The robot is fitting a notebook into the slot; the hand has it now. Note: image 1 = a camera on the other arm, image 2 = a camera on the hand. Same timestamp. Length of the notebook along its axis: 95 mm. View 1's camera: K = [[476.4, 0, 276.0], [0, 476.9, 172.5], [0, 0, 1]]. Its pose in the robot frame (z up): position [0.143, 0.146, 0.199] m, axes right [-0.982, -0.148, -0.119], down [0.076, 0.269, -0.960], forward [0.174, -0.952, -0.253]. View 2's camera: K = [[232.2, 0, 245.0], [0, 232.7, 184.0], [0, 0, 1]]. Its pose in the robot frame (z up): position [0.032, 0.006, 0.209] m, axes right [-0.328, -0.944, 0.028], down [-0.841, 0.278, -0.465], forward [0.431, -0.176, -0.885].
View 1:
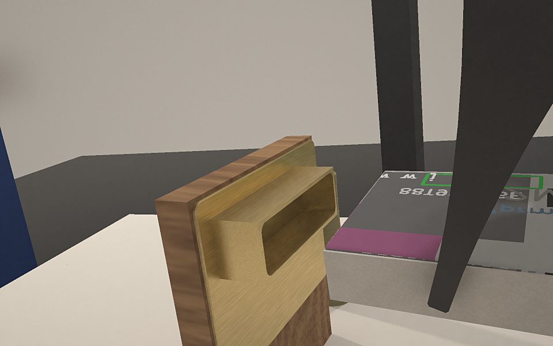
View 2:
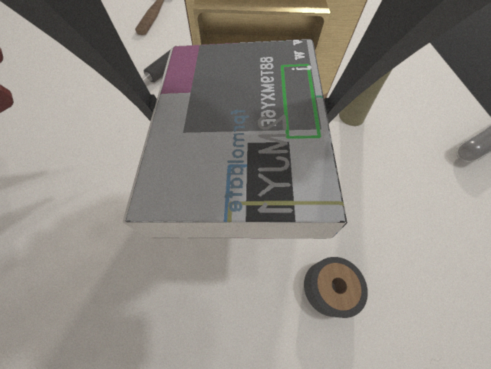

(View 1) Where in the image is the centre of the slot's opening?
(304, 217)

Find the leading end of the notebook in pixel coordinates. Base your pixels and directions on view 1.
(362, 226)

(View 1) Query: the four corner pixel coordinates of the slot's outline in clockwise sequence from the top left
(260, 225), (332, 170), (336, 212), (267, 279)

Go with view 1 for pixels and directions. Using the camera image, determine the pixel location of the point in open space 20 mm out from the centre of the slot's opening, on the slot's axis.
(346, 220)

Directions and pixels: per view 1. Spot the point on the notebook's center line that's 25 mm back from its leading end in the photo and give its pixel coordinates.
(426, 231)

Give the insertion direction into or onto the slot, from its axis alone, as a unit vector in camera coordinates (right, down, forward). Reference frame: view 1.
[-0.88, -0.02, 0.47]

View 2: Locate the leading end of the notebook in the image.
(242, 61)

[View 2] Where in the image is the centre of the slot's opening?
(260, 34)

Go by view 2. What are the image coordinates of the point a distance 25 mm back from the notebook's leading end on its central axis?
(241, 93)

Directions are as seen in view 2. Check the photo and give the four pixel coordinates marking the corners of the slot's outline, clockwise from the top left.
(196, 12), (325, 16), (314, 53), (201, 50)

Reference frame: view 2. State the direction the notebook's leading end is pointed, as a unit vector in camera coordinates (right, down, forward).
[0.02, -0.88, 0.47]

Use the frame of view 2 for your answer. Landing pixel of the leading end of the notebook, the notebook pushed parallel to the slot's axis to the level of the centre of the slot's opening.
(242, 29)

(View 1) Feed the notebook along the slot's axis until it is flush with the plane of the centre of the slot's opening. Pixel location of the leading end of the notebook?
(293, 221)

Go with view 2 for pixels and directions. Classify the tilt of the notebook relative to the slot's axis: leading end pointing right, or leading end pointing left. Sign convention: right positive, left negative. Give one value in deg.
1.5

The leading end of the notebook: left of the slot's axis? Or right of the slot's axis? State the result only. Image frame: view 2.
left

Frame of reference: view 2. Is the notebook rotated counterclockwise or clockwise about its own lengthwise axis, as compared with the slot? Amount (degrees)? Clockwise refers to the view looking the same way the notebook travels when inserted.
5.2° counterclockwise

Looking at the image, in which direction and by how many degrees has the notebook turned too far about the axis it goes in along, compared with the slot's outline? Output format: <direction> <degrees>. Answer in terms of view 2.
counterclockwise 5.2

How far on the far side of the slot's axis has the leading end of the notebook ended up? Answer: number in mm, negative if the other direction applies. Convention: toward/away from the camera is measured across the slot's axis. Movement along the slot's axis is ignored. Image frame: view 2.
-3.4

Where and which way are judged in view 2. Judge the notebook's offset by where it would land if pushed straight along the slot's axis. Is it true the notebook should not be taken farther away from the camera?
No

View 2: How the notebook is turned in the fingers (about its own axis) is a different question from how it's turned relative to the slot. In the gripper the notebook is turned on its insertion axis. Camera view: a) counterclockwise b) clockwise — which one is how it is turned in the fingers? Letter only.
a

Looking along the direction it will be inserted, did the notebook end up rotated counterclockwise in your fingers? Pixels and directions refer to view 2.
Yes
